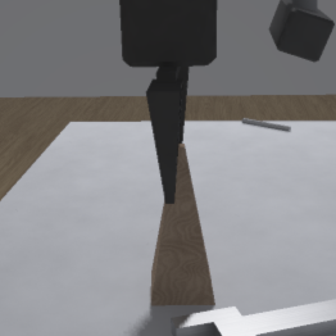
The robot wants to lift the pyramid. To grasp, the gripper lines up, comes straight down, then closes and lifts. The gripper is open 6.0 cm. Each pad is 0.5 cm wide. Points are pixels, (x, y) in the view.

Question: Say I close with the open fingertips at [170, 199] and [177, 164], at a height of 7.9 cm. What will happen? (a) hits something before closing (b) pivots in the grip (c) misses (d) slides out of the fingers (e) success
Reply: e
